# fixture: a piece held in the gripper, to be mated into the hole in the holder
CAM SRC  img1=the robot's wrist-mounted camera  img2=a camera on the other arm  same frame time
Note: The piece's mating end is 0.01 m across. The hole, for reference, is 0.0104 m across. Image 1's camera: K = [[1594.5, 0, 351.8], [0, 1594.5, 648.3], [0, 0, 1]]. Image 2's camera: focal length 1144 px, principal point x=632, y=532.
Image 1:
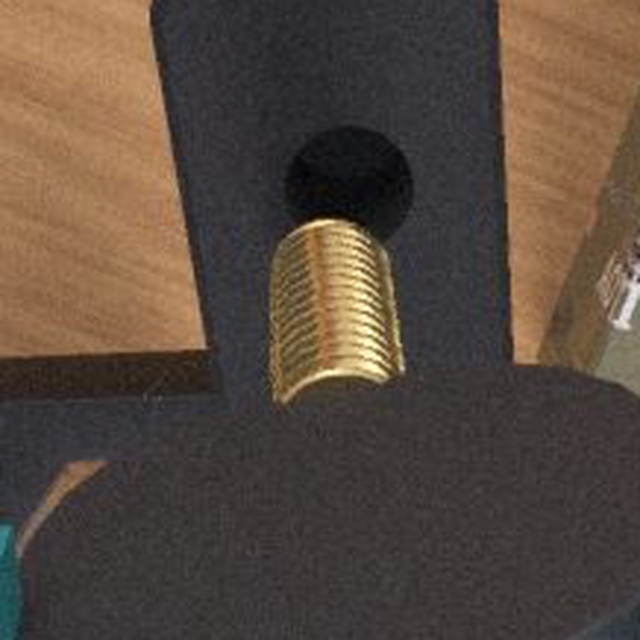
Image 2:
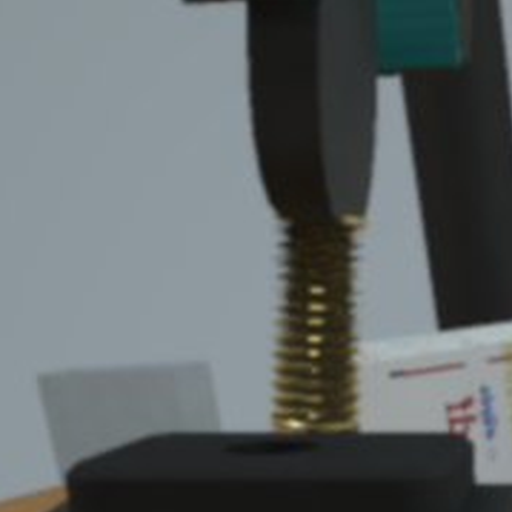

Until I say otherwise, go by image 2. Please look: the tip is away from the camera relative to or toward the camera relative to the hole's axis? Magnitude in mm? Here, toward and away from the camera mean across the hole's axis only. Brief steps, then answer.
Image 2: tip at x=315, y=425, hole at x=272, y=447
Image 1: tip at x=329, y=272, hole at x=349, y=190
Let g be the gap along the axis, d the offset away from image 2's camera, and s the offset to the right in image 2
s ≈ 4.7 mm
In image 2 it looks 2.1 mm out along the axis: 0.99 g + 0.15 d = 2.1
In image 1 it looks -1.9 mm across the axis (right is positive): 0.94 d + 0.34 s = -1.9
Solving: g = 2.7 mm, d = -3.7 mm
Final answer: toward, 3.7 mm
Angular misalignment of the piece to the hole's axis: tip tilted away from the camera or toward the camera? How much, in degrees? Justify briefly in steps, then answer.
If it were straight, the piece would be seen about 82° from end-on
It's seen about 82° from end-on
Its rear end leans 82 - 82 = 0°
Final answer: 0°
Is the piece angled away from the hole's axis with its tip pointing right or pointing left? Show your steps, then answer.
Tip at x=315, y=425
30 mm back along its center line: x=322, y=138
If it were straight, that would be at x=296, y=136
The difference has a component of 25.2 px right
At about 10.04 px/mm, that's 25.2 / 10.04 = 2.5 mm
Its rear end leans asin(2.5 / 30) = 5° that way, so its tip points left
Final answer: left
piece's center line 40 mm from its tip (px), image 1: x=355, y=590
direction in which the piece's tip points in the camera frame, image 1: [-0.05, -0.67, 0.74]
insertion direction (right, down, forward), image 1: [-0.02, -0.61, 0.79]
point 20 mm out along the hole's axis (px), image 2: x=258, y=262
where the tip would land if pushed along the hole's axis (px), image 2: x=317, y=450
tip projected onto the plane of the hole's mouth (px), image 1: x=329, y=258
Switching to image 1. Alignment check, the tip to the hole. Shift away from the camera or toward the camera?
toward
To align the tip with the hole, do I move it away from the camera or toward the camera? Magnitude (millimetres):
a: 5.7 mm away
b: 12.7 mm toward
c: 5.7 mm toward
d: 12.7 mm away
c
